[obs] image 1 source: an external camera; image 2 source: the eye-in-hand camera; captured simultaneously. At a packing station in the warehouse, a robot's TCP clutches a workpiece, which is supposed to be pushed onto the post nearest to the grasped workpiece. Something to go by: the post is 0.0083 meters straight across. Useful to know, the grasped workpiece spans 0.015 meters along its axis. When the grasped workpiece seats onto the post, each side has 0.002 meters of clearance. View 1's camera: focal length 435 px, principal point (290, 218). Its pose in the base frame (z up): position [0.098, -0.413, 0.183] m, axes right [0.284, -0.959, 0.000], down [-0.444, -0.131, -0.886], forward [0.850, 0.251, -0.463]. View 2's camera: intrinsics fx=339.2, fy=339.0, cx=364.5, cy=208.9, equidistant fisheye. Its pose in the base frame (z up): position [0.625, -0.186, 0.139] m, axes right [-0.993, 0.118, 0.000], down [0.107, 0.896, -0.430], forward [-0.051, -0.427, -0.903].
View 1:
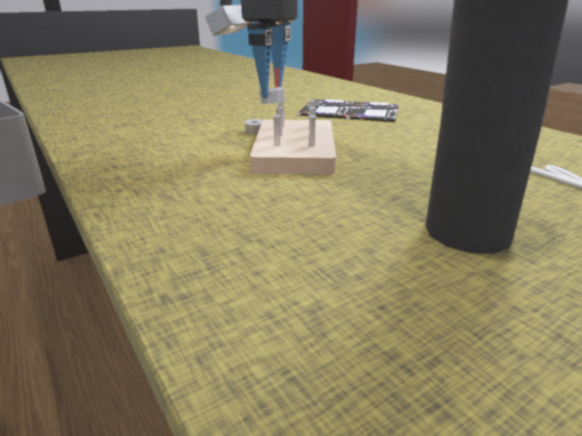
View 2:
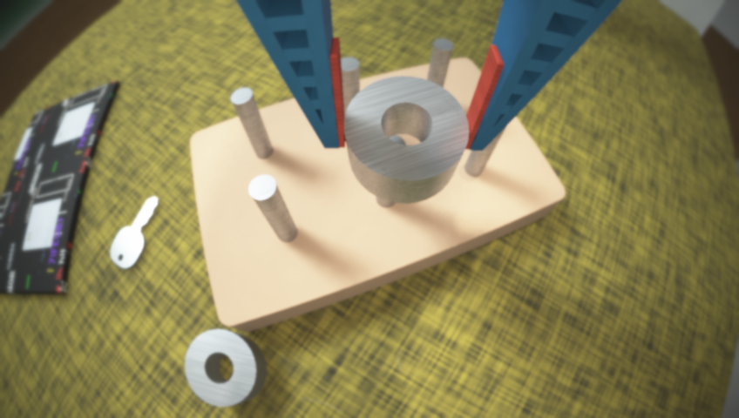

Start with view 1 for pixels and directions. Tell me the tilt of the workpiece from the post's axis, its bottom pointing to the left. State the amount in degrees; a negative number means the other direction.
-5

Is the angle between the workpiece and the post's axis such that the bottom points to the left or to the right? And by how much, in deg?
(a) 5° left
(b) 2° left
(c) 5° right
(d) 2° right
c

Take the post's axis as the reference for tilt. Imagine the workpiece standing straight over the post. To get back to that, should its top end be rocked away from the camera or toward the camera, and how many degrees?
Toward the camera, 5 degrees.

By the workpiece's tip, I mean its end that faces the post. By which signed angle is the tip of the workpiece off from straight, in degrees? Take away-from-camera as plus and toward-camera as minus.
-5°

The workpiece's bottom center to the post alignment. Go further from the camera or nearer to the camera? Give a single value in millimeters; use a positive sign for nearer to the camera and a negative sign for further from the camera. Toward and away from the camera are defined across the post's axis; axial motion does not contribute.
1

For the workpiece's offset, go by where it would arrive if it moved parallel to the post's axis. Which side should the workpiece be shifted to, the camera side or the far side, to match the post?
The camera side, 1 mm.

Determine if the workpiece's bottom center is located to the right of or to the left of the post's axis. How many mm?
Left, 8 mm

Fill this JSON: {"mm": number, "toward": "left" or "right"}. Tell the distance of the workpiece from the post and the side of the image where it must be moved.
{"mm": 8, "toward": "right"}

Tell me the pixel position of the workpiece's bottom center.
(272, 101)

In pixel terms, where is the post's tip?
(279, 107)

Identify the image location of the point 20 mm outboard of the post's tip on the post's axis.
(278, 90)

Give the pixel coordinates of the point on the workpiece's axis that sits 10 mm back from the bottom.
(271, 93)

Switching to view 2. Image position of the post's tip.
(392, 144)

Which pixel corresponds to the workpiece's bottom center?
(403, 152)

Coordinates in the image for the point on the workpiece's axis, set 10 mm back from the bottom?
(405, 133)

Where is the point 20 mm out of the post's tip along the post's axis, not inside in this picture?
(397, 99)

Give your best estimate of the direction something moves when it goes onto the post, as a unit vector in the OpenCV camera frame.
[0.00, 0.43, 0.90]

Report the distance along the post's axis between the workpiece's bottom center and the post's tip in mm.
7 mm

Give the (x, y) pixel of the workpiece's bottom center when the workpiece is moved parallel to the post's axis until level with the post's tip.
(401, 165)

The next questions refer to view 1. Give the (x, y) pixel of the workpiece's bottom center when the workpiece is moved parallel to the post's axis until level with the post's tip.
(272, 107)

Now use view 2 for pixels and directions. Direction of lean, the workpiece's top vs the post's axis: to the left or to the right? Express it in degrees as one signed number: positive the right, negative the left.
-1

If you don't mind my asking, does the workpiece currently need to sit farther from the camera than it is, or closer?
farther

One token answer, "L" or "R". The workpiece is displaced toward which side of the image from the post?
R

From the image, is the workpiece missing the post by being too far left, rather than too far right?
No
